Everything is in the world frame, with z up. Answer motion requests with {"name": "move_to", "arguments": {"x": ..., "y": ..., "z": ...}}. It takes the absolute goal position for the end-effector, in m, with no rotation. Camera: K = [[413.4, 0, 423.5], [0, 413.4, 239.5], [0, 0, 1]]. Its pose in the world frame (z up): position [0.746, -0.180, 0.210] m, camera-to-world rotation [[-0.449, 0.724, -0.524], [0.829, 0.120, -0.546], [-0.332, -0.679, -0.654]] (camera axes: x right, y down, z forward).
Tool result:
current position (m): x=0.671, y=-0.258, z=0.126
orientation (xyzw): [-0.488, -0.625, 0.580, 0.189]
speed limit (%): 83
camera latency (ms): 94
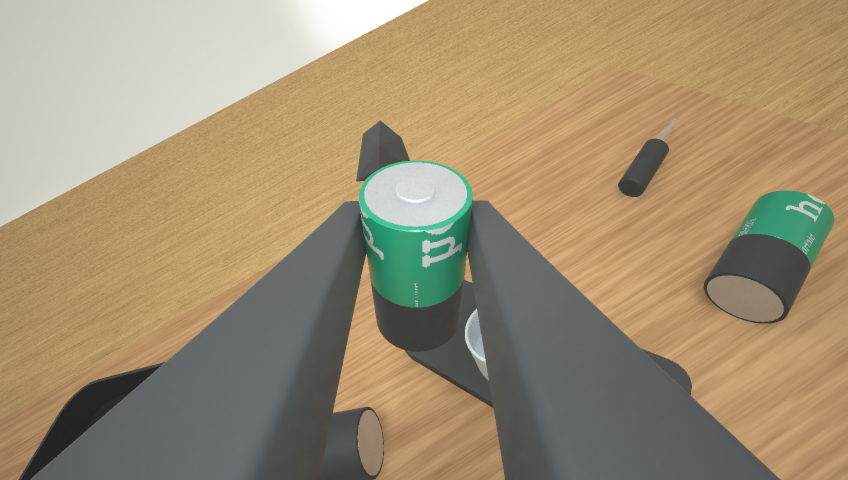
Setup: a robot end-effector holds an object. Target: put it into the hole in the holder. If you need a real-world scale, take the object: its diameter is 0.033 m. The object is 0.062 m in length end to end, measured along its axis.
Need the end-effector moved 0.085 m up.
{"name": "move_to", "arguments": {"x": 0.671, "y": -0.258, "z": 0.211}}

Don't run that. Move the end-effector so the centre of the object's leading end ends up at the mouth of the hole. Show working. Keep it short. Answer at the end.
Now at x=0.671, y=-0.258, z=0.126
Move by x=-0.030, y=0.012, z=-0.052
x: 0.671 - 0.030 = 0.641
y: -0.258 + 0.012 = -0.246
z: 0.126 - 0.052 = 0.074
Final answer: {"name": "move_to", "arguments": {"x": 0.641, "y": -0.246, "z": 0.074}}
